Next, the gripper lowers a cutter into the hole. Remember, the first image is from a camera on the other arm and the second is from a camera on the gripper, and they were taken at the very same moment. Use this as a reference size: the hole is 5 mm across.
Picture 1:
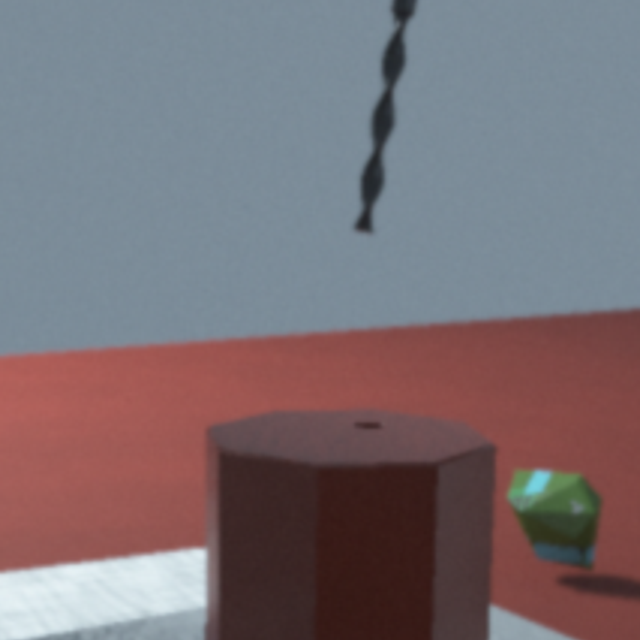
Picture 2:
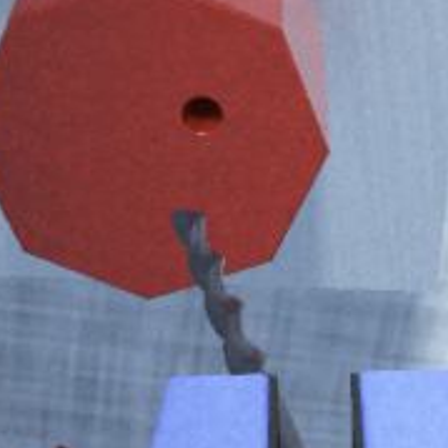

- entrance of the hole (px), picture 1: (369, 425)
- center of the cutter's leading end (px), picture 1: (363, 231)
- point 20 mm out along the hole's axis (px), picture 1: (372, 299)
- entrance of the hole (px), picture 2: (202, 115)
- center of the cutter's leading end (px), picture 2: (188, 216)
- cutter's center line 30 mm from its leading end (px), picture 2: (246, 360)
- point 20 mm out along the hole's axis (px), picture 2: (194, 192)
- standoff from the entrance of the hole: 30.4 mm
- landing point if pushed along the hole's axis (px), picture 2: (200, 95)
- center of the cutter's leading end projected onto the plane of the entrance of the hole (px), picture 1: (358, 422)

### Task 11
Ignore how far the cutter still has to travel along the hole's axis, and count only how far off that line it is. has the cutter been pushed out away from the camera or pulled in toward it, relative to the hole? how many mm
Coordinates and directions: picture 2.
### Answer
pulled in toward the camera, 2.7 mm

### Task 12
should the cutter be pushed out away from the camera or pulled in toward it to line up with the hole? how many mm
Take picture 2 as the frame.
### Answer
pushed out away from the camera, 2.7 mm

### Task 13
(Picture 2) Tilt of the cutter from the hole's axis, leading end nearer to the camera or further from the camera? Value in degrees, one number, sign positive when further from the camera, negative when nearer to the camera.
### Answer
+4

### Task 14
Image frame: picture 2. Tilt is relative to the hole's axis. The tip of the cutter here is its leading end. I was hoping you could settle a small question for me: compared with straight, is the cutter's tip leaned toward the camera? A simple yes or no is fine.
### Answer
No

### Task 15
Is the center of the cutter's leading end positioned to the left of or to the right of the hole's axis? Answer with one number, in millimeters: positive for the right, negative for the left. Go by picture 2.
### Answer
-0.4

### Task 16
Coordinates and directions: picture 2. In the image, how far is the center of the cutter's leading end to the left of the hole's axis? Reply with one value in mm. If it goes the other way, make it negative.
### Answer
+0.4

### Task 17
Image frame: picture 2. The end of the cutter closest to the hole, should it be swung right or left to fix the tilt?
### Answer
It should be swung right.

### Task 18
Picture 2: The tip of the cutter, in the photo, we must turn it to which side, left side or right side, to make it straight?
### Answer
right

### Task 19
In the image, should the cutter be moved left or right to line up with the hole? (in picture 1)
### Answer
Right

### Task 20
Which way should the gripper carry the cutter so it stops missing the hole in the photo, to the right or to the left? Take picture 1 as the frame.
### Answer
It should carry it to the right.

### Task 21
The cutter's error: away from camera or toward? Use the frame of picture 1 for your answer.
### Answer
Away from the camera.

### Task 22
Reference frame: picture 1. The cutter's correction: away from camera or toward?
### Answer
Toward the camera.
